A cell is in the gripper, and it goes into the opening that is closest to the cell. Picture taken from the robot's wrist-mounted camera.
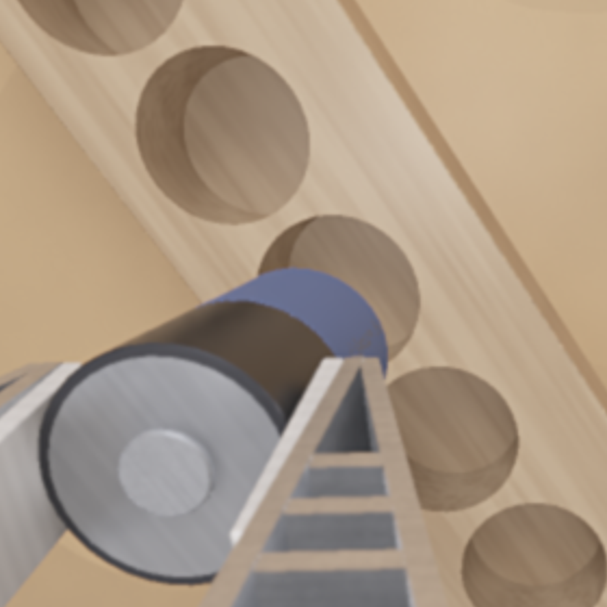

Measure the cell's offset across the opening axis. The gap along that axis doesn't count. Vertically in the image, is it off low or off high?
Low
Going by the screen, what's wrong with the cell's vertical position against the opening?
It's low
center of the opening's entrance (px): (338, 297)
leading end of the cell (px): (303, 352)
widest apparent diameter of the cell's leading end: 176 px
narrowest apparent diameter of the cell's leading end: 160 px
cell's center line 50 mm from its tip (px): (170, 471)
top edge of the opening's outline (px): (331, 214)
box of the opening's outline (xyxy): [255, 215, 420, 375]
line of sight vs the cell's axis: 20°
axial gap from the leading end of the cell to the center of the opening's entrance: 24 mm
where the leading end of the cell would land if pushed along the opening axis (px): (339, 321)
